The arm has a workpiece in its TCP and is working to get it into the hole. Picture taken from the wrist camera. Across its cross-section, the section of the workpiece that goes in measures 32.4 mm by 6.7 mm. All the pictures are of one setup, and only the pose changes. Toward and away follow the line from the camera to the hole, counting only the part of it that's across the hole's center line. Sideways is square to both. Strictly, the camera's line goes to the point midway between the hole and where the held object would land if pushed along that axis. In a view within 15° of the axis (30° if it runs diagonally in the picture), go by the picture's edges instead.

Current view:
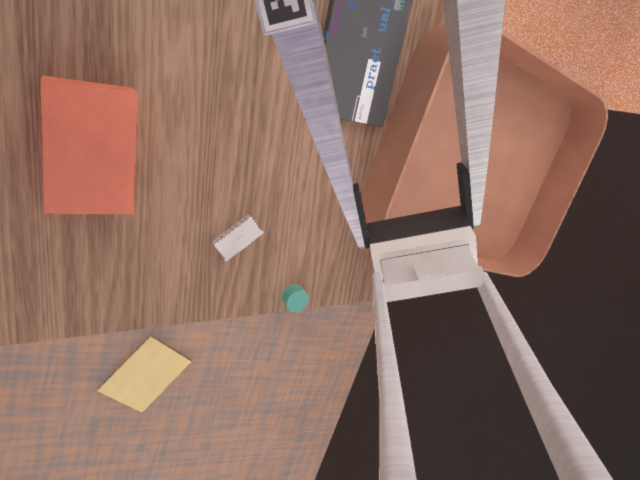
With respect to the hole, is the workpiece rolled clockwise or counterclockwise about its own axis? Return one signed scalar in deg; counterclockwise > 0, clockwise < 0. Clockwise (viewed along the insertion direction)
0

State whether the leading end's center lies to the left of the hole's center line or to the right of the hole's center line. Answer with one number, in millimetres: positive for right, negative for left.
0

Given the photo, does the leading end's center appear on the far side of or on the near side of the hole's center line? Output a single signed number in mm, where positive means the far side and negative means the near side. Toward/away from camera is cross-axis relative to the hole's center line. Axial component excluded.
0

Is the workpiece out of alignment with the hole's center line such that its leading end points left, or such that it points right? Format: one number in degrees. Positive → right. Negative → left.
0
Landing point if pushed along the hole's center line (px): [424, 259]

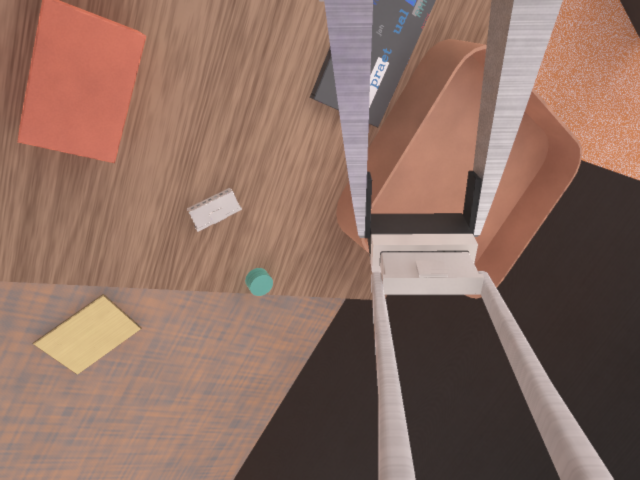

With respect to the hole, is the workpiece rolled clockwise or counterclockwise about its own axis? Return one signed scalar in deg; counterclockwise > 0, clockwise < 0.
0

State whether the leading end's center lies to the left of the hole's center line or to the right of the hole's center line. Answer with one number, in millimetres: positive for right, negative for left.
0

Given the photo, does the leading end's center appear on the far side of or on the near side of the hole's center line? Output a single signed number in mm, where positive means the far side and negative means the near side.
0

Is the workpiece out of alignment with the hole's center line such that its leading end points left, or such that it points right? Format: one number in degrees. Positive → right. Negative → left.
0
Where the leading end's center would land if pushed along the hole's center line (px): [423, 258]

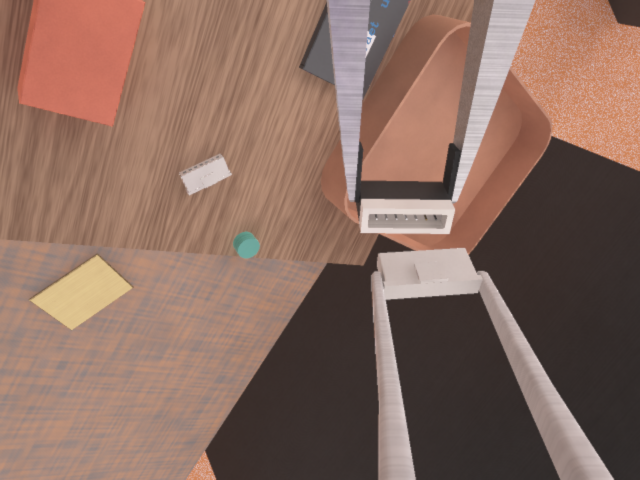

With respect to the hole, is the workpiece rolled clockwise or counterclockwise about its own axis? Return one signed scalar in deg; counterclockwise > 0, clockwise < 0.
2

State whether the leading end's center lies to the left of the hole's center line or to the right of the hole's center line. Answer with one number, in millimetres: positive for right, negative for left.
1

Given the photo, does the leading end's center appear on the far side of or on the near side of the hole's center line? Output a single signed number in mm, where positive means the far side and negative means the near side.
-2

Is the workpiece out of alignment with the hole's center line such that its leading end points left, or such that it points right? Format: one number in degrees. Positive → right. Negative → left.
-1
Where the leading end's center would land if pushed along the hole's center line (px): [408, 217]

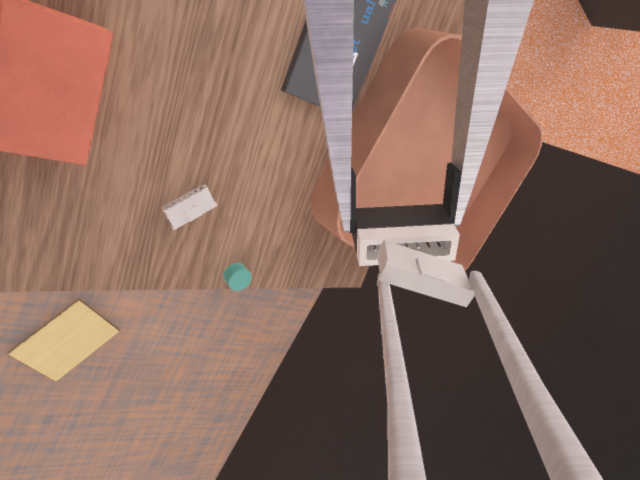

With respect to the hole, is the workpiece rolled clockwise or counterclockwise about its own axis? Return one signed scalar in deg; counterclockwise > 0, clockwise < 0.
-21

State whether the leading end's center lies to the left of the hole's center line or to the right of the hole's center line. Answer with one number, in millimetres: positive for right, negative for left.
2

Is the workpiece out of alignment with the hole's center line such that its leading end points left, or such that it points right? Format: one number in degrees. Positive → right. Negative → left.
4
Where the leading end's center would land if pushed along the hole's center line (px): [415, 248]

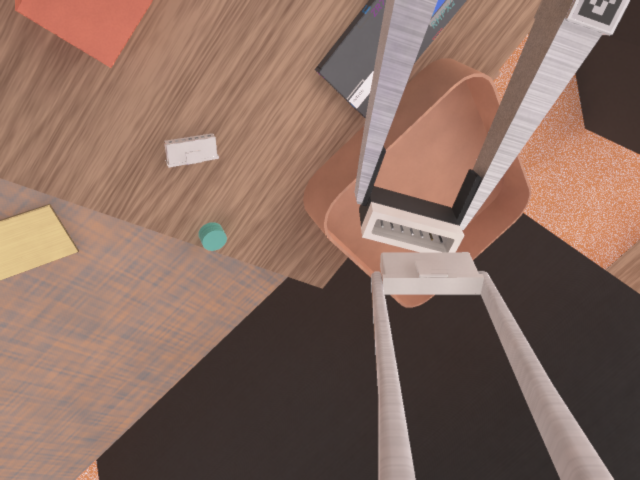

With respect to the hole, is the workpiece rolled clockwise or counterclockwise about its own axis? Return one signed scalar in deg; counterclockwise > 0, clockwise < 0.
17

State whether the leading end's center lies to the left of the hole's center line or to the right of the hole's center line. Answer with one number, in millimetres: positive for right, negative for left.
1

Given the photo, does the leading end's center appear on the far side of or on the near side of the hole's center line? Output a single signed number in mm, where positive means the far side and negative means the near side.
3

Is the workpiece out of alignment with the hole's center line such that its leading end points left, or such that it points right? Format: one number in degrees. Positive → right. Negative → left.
0
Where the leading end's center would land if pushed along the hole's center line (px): [418, 240]
